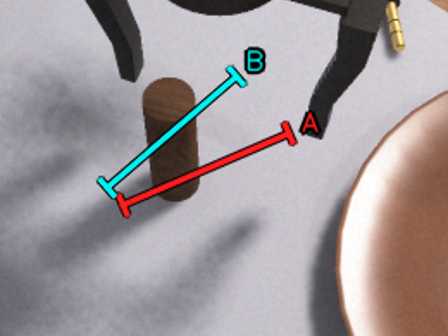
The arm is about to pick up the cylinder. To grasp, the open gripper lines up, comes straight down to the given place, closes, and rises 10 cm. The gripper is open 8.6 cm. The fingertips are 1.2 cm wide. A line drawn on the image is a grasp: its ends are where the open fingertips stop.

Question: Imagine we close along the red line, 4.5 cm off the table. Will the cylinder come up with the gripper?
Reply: No.
